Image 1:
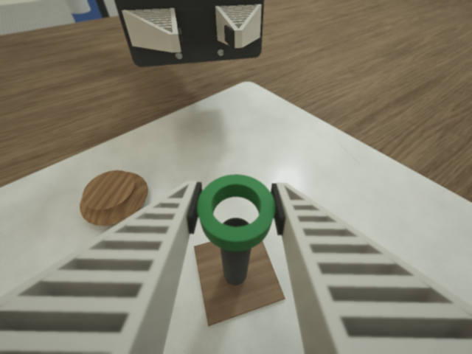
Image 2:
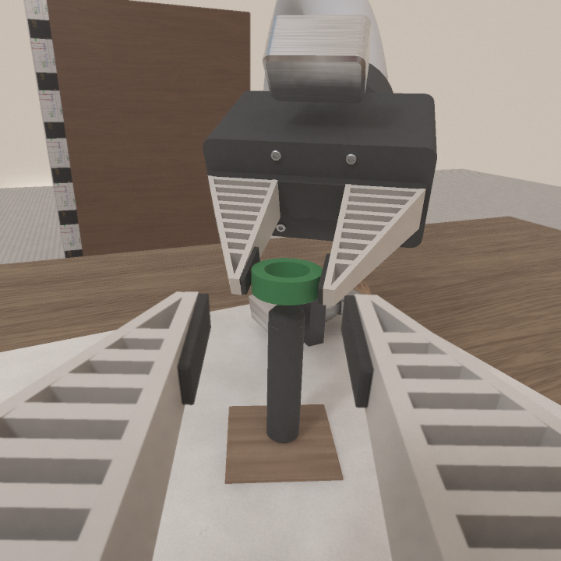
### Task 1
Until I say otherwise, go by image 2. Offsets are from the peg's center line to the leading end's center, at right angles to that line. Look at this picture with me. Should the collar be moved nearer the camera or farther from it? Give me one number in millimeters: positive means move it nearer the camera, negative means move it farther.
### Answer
-2.1 mm
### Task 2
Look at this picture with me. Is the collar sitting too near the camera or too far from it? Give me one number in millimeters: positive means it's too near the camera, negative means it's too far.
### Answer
+2.1 mm
